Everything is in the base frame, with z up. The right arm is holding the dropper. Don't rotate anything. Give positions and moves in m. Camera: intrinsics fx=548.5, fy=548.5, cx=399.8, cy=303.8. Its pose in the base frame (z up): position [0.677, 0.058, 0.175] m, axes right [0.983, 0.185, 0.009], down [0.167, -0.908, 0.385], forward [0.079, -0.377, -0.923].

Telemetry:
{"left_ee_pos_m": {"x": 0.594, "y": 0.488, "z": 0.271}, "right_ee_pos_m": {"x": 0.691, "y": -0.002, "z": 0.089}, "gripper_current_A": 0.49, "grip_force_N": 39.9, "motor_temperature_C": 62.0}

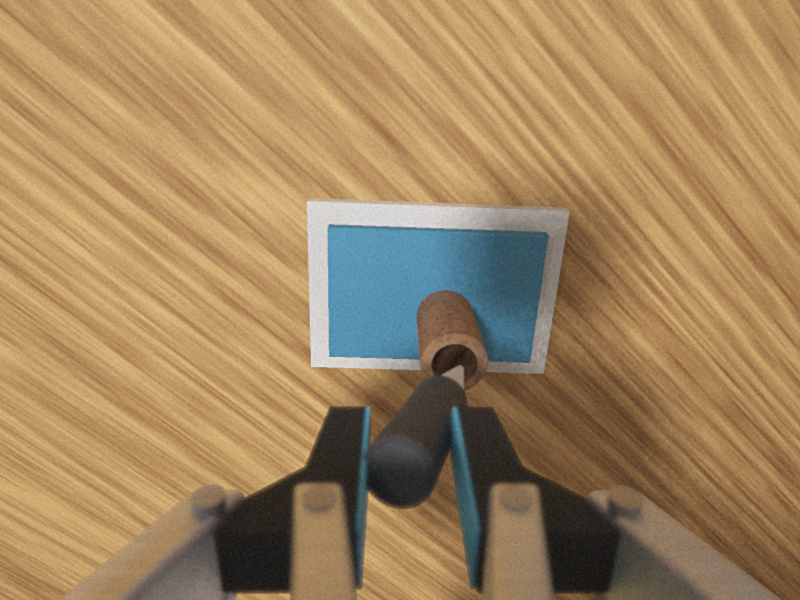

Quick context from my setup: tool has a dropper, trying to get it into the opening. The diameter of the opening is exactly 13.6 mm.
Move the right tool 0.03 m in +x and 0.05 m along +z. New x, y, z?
{"x": 0.721, "y": -0.002, "z": 0.139}

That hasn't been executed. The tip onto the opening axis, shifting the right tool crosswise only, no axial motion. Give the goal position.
{"x": 0.691, "y": -0.004, "z": 0.089}
